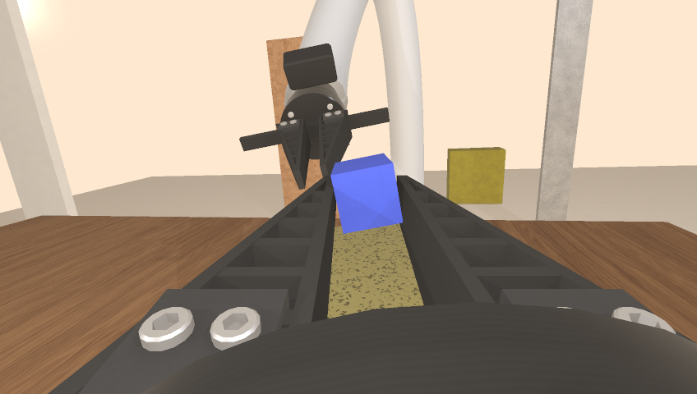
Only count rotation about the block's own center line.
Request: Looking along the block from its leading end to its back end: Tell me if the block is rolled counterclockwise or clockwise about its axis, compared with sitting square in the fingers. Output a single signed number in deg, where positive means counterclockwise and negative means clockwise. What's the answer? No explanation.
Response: -11.4

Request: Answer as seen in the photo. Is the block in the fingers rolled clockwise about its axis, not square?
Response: No

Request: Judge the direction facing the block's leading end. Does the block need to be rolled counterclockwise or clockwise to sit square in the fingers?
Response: Counterclockwise
